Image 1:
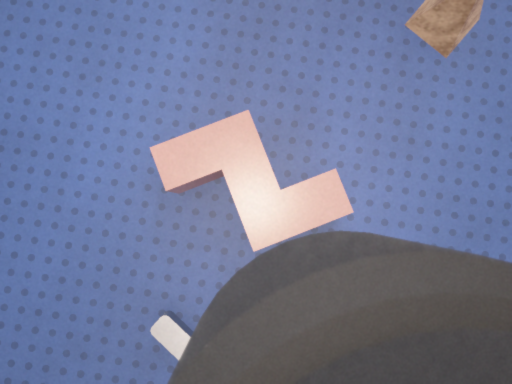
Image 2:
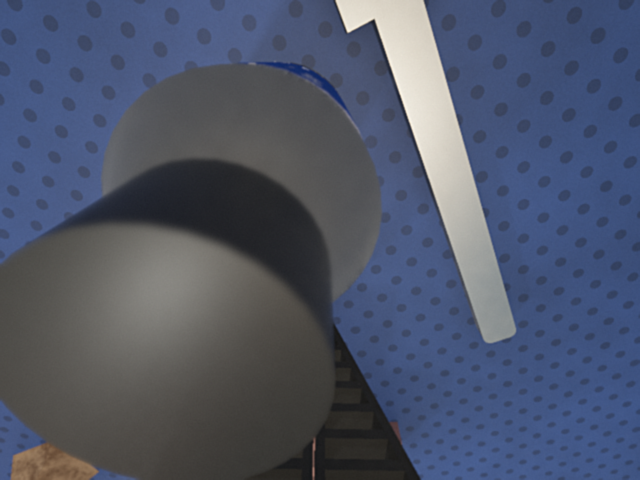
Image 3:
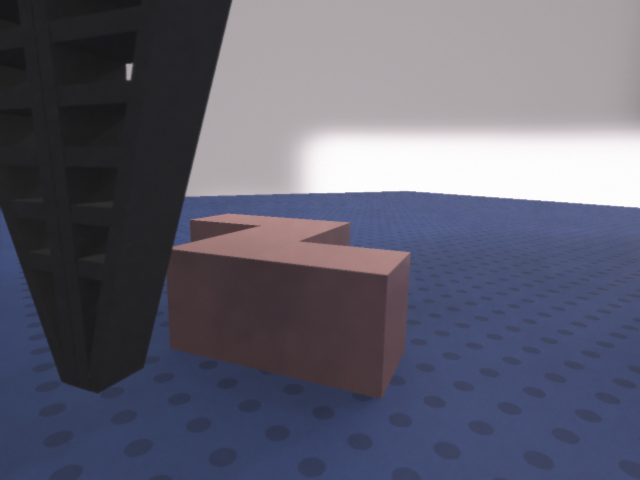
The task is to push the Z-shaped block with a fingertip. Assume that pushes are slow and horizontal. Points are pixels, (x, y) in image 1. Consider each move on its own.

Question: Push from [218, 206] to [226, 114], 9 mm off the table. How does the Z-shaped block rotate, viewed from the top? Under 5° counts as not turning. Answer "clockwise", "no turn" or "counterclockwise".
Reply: clockwise

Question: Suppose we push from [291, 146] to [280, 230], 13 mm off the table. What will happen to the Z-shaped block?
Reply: It slides, and turns clockwise by about 30° (seen from above).

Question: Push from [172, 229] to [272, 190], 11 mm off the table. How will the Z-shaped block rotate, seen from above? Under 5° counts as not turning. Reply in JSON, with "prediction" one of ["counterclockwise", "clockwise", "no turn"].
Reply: {"prediction": "counterclockwise"}

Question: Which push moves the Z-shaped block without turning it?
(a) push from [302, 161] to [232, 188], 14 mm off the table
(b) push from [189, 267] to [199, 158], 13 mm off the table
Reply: (a)

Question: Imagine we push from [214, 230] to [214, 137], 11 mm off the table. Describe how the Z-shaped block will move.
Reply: It slides, and turns clockwise by about 25° (seen from above).

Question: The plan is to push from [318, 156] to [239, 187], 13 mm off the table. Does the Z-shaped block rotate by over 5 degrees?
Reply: No.

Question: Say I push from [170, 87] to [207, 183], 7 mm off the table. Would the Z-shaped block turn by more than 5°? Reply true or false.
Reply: true

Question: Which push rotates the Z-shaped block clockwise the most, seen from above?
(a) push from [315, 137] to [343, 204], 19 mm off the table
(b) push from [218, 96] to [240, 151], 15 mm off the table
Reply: (a)

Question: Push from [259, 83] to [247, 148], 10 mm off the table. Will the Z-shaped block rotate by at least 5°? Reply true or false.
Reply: true

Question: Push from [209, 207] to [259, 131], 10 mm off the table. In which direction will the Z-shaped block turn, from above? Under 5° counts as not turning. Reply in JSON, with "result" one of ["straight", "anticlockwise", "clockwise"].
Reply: {"result": "clockwise"}

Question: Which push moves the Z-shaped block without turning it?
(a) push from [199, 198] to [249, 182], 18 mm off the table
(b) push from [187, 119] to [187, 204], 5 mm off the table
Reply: (a)
